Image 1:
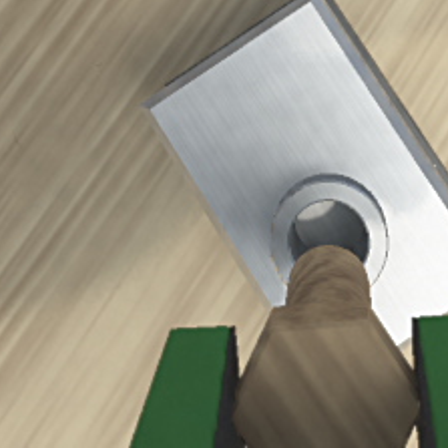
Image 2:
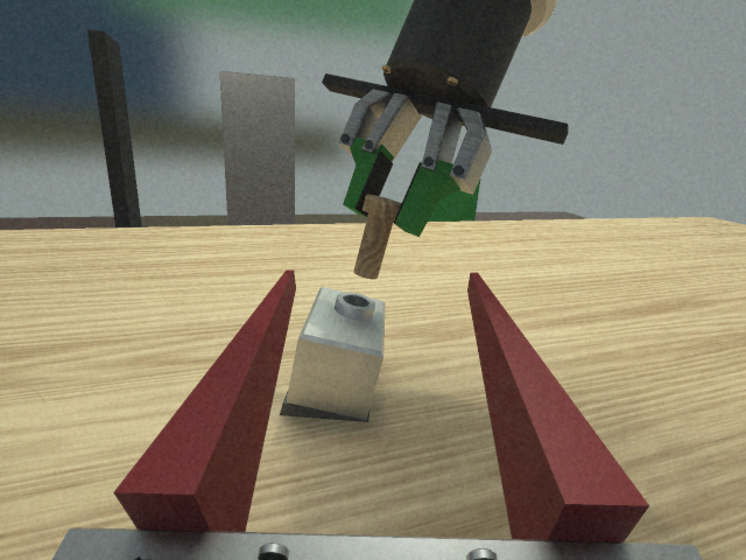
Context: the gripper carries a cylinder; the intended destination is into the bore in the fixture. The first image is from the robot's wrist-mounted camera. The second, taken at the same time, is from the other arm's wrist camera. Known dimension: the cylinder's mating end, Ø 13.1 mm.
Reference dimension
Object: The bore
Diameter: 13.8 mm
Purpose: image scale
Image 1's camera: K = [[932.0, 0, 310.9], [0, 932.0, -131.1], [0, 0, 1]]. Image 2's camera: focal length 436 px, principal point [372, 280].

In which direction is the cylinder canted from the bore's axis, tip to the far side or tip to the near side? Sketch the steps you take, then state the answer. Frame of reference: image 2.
If it were straight, the cylinder would be seen about 71° from end-on
It's seen about 73° from end-on
Its rear end leans 73 - 71 = 2° to the far side, so its tip points to the near side
Final answer: near side
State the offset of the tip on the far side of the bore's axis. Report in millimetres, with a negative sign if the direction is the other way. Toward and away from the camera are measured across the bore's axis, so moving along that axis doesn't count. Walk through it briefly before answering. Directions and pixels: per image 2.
Image 2: tip at [365, 274], bore at [356, 300]
Image 1: tip at [328, 287], bore at [328, 242]
Let g be the gap along the axis, d the offset away from image 2's camera, and s the offset to the right in image 2
s ≈ 1.6 mm
In image 2 it looks 14.2 mm out along the axis: 0.92 g + 0.39 d = 14.2
In image 1 it looks 6.6 mm out along the axis: 0.25 g + 0.79 d + 0.56 s = 6.6
Solving: g = 14.3 mm, d = 2.7 mm
Final answer: 2.7
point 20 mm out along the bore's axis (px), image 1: [327, 277]
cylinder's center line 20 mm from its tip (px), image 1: [327, 341]
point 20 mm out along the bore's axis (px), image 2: [364, 265]
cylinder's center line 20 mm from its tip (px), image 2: [375, 237]
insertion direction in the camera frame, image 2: [-0.23, 0.91, 0.34]
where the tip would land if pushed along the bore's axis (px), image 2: [359, 299]
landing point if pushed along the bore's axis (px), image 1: [329, 262]
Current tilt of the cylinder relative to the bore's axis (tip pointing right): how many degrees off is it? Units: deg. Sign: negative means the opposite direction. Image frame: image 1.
0
